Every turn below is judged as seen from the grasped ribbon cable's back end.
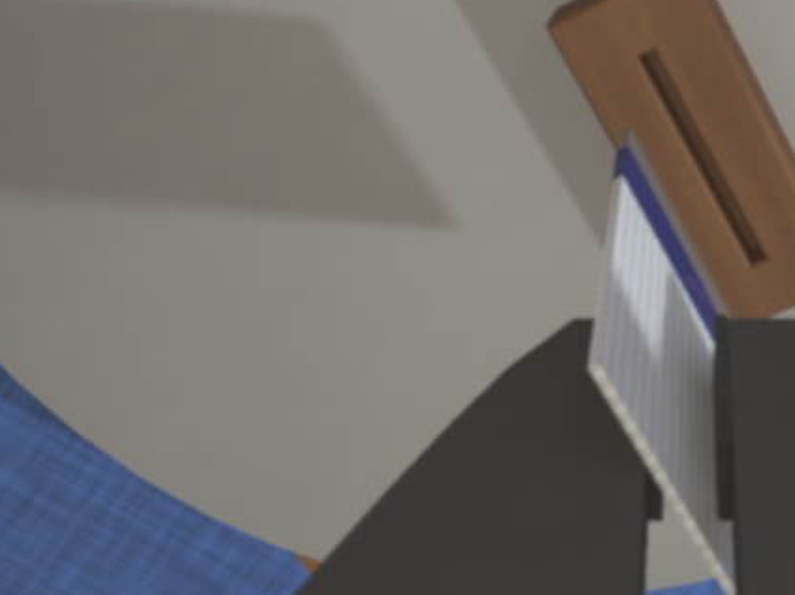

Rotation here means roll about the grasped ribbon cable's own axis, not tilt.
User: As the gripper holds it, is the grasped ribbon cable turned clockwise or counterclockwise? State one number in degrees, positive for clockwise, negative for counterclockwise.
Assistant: -26
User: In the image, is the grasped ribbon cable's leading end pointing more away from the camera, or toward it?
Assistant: Away
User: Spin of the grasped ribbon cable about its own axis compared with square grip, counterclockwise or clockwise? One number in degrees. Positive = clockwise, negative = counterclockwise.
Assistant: -26
